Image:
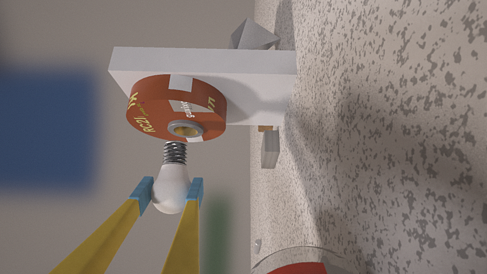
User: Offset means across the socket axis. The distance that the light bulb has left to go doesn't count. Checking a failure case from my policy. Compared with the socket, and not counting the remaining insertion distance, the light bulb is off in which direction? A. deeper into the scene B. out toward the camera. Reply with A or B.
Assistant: B
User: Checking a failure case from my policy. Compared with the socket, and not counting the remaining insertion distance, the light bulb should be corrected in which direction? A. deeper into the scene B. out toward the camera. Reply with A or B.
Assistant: A
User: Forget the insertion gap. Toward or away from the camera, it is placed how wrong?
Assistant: Too much toward the camera
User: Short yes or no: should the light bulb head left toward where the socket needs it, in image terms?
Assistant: No
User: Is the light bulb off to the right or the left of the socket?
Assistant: It's off to the left.
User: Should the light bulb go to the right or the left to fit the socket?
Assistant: It should go to the right.
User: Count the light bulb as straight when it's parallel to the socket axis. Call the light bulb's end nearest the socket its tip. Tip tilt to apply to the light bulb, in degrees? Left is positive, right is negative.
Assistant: -3°
